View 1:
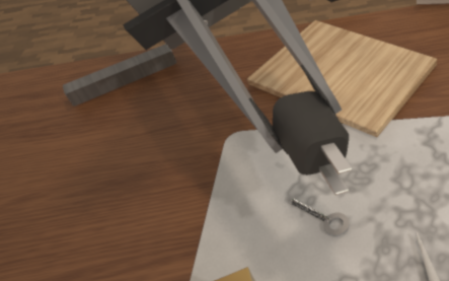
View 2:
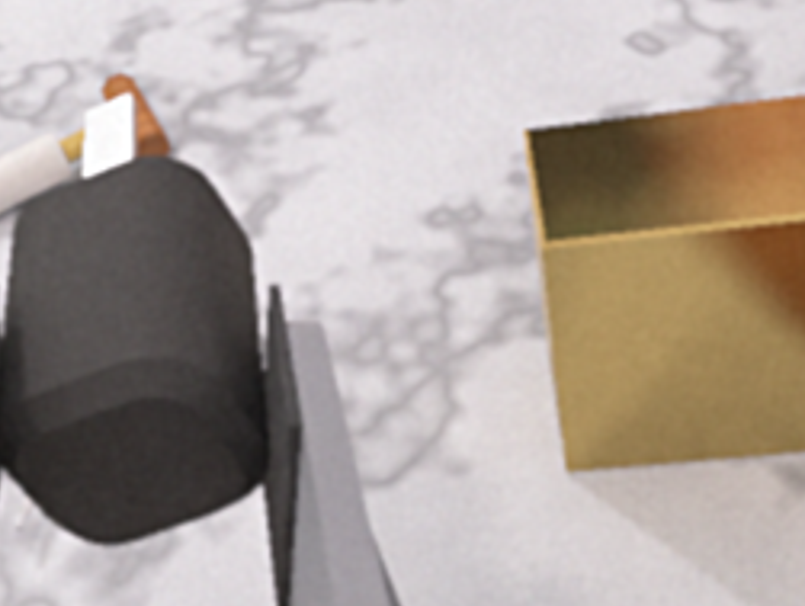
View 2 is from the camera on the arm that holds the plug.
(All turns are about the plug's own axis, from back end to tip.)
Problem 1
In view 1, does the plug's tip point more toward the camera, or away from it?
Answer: toward
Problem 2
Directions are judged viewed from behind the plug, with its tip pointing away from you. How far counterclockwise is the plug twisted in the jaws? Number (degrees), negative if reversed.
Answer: 29
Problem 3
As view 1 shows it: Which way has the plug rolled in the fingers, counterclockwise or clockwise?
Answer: clockwise
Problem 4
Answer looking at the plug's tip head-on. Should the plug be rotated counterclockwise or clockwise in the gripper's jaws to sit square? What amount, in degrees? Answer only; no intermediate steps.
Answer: 29 deg counterclockwise
